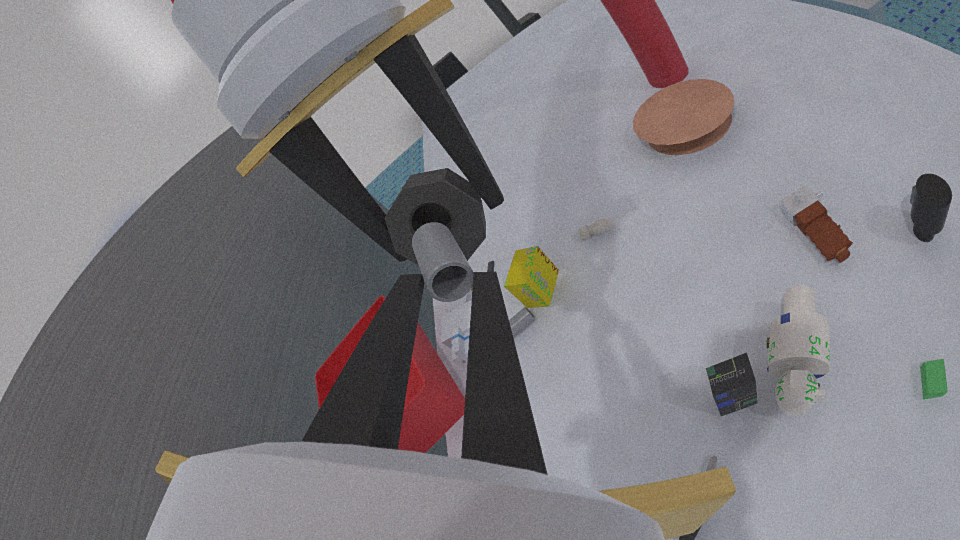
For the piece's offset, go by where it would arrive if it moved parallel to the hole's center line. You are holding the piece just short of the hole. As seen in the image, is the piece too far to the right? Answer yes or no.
Yes
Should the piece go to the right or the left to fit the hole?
It should go to the left.
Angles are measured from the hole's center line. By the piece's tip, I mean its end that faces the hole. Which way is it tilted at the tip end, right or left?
left
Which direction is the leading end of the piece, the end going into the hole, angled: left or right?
left
